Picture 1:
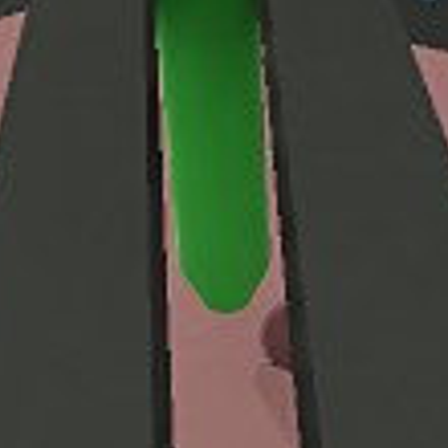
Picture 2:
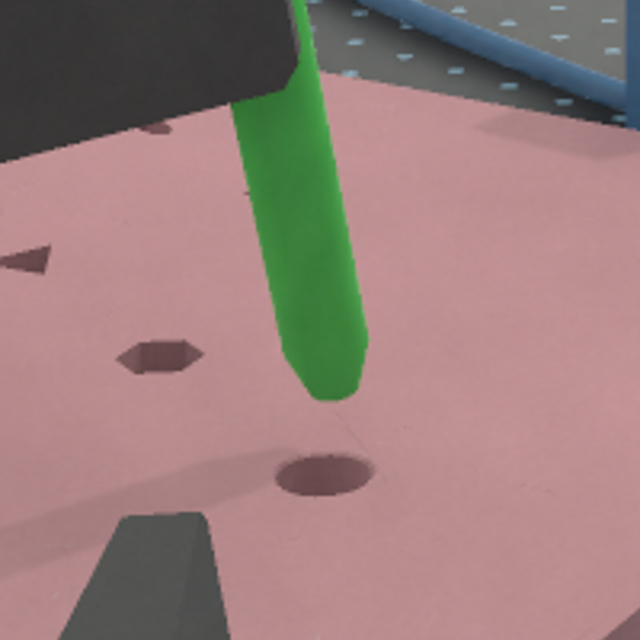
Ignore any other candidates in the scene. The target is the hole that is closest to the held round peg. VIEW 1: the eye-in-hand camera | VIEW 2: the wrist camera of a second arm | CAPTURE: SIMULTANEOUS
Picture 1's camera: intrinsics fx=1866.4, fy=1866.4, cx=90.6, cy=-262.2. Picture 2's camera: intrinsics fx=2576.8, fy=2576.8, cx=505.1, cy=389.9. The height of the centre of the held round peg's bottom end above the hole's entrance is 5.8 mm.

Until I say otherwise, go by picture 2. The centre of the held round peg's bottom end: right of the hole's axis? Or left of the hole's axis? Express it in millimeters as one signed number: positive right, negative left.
1.5

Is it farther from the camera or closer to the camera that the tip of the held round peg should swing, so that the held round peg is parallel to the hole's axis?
Closer

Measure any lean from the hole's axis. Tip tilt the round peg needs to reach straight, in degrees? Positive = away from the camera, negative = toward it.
-9°

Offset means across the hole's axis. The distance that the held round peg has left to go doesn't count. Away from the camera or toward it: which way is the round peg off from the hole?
away

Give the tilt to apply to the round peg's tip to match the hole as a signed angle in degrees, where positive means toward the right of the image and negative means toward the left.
-7°

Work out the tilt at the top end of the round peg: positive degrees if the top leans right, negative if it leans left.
-7°
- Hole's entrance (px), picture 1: (311, 331)
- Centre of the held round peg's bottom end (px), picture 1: (226, 291)
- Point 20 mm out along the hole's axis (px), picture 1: (265, 168)
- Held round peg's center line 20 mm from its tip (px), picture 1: (215, 137)
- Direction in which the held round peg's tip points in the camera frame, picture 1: [0.09, 0.81, 0.57]
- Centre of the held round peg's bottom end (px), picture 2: (334, 387)
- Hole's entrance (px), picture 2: (323, 473)
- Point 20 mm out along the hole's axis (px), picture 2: (311, 275)
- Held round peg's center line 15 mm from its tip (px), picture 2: (307, 253)
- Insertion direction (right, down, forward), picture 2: [0.03, 0.91, 0.42]
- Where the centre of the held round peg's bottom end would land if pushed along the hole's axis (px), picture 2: (337, 442)
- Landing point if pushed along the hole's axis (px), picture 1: (240, 336)

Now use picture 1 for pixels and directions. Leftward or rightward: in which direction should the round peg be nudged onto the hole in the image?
Rightward

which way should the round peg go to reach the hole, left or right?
right
